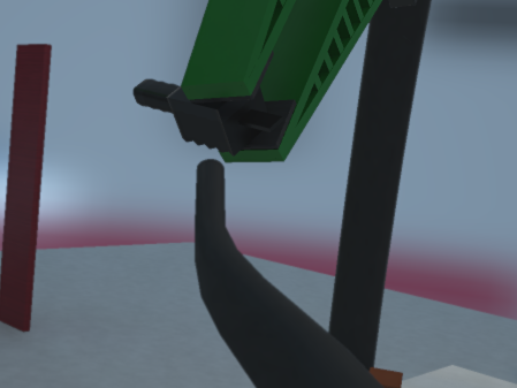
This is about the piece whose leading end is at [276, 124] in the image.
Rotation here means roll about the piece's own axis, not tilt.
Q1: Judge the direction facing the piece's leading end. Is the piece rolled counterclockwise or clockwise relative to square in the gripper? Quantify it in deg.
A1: clockwise, 10.4°
